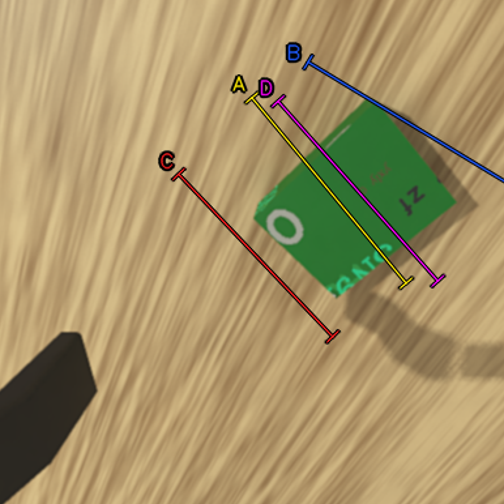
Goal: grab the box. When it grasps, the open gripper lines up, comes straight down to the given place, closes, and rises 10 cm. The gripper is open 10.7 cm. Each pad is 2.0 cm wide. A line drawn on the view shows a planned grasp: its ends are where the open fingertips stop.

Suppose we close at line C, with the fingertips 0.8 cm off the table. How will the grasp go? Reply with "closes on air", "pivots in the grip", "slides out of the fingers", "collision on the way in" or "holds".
closes on air
